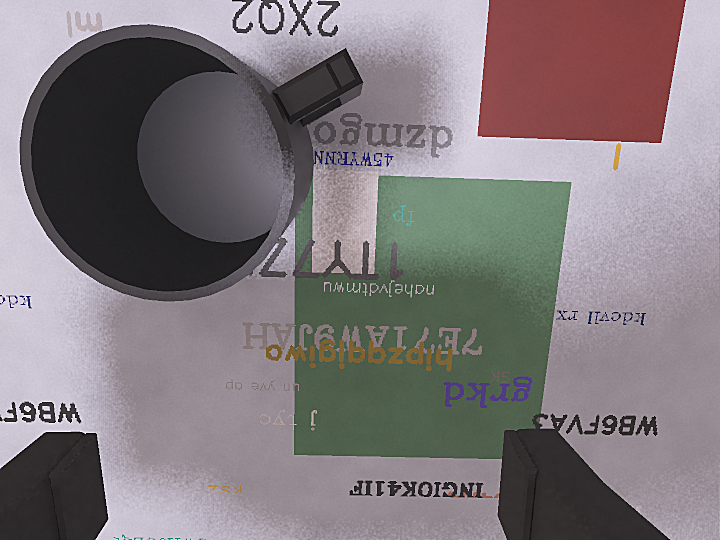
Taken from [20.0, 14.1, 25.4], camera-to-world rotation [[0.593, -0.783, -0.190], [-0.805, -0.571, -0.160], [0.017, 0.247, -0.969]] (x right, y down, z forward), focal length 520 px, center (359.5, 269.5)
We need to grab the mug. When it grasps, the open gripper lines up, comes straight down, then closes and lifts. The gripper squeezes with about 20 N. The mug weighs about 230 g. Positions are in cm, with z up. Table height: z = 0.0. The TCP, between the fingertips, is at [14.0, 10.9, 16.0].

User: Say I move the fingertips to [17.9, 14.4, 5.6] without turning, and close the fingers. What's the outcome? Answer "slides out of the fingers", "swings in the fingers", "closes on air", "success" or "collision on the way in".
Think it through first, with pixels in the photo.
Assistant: Open fingertips: [200, 179] and [419, 179]
Their height above the table: 5.6 cm
Way in: clear.
The fingers overlap it by 3.1 cm from their tips.
Width at the pads: 0.4 cm
Once gripped, the pads press on it about 5° from head-on.
Weight: about 230 g
Center of mass: [215, 157], 3.6 cm horizontally from the middle of where it's gripped
The pads can hold that.
Answer: success
